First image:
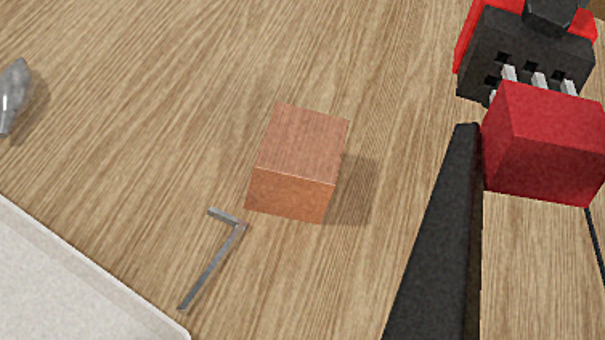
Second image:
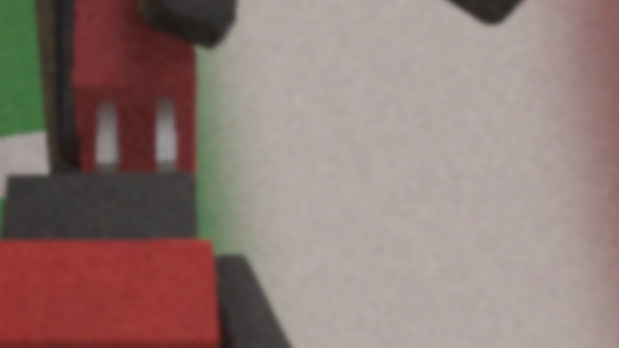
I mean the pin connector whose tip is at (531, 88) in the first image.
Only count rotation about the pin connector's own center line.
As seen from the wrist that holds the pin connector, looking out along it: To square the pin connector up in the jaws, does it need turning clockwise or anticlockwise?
Anticlockwise

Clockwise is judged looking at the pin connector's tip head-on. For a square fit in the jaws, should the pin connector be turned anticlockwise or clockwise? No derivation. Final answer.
Clockwise

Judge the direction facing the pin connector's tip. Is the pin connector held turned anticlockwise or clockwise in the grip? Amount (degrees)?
Anticlockwise, 27°
